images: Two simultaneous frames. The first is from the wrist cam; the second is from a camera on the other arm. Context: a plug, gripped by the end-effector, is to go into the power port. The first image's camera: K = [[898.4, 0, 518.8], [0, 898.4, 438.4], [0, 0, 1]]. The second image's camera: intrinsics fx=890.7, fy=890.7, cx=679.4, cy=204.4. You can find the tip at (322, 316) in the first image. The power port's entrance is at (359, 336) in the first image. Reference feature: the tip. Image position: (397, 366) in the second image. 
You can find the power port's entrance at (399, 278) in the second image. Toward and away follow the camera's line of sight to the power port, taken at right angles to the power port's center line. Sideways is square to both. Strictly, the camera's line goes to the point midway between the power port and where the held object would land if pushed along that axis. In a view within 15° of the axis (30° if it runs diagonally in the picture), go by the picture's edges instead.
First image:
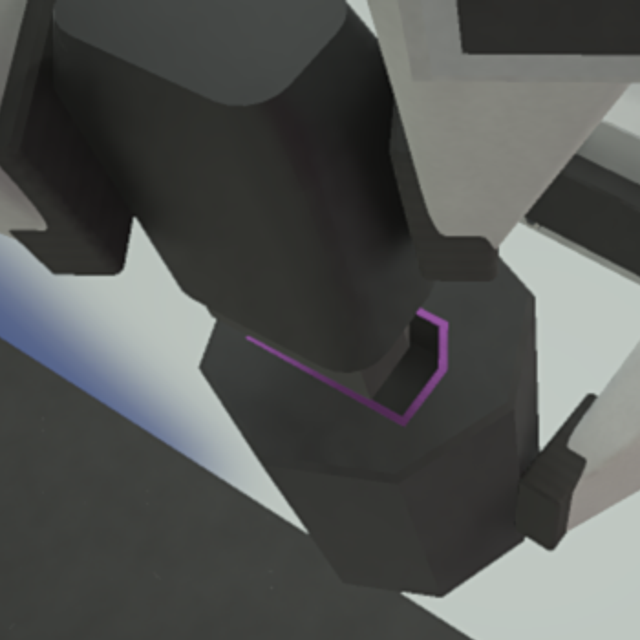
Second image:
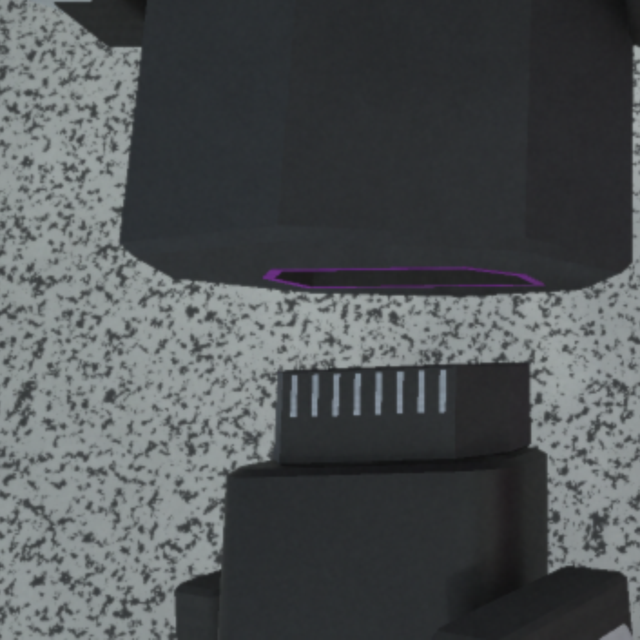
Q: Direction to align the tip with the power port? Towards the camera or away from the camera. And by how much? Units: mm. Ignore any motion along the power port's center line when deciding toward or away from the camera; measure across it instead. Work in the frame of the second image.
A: Towards, 3.4 mm

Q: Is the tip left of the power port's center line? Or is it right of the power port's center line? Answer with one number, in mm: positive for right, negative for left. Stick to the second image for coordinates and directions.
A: 0.3

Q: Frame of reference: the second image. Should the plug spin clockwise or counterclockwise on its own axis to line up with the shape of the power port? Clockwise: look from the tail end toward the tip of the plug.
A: Clockwise

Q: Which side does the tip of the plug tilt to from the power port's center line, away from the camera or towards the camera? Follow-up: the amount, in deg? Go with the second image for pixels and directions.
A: 0°

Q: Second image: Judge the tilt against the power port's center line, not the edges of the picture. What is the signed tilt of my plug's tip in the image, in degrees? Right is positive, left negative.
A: -2°
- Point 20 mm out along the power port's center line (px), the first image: (321, 231)
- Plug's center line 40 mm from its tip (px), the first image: (205, 22)
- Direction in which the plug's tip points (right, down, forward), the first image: [0.02, 0.42, 0.91]
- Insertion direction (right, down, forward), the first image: [0.03, 0.44, 0.90]
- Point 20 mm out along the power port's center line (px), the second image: (386, 508)
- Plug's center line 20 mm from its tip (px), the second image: (393, 595)
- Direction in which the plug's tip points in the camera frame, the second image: [-0.04, -0.98, 0.18]
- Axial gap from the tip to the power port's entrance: 7.9 mm
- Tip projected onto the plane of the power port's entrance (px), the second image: (402, 282)
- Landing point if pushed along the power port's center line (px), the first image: (337, 353)

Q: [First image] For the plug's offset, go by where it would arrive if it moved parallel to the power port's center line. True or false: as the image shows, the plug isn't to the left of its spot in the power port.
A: False

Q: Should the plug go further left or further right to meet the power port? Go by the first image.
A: right
